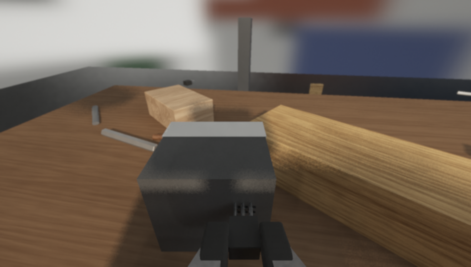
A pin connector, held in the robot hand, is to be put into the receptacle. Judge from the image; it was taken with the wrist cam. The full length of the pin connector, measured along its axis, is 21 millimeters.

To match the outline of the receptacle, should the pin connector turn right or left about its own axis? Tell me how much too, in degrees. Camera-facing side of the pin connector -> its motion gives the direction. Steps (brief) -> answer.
Across its tip, its midline runs from [233, 206] to [251, 206]
Matched to the receptacle, that would run from [233, 206] to [251, 206]
So it's rolled about 0°
=> 0 degrees
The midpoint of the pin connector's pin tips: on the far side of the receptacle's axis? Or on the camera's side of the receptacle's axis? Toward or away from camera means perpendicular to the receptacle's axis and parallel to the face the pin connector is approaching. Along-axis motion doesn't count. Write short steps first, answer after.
Tip at [242, 206], receptacle at [245, 209]
Gap along the axis ≈ 0.1 mm
Pushed straight in, it lands at [242, 205]
Its miss has a component of 4.2 px towards the camera
Scale that way ≈ 1.47 px/mm
Offset = 4.2 / 1.47 = 2.9 mm
=> Camera's side
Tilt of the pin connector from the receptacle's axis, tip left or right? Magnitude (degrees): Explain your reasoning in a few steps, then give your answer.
Tip at [242, 206]
20 mm back along its center line: [244, 251]
If it were straight, that would be at [244, 251]
The difference has a component of 0.0 px right
At about 2.73 px/mm, that's 0.0 / 2.73 = 0.0 mm
Its rear end leans asin(0.0 / 20) = 0° that way
=> 0 degrees
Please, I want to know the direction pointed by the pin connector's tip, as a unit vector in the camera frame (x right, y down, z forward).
[0.00, -0.50, 0.86]
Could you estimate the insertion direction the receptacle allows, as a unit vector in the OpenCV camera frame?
[0.00, -0.50, 0.86]
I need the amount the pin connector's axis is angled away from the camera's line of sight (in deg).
51
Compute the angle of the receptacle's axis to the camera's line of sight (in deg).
52
